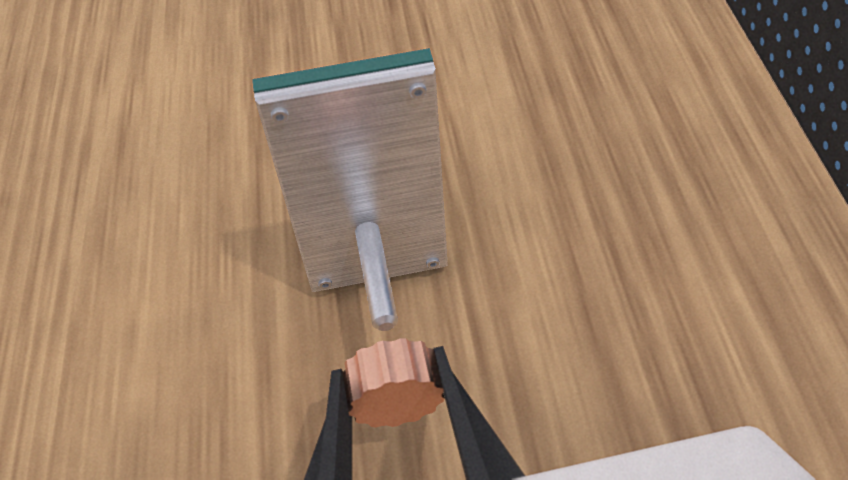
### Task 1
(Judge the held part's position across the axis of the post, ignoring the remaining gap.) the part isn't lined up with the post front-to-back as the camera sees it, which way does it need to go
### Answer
forward, toward the camera
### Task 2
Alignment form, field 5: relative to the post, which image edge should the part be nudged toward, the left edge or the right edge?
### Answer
Right edge
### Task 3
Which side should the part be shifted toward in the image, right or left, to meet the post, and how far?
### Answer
Right, 1.1 mm
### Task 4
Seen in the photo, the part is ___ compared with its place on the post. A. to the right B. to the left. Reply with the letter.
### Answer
B
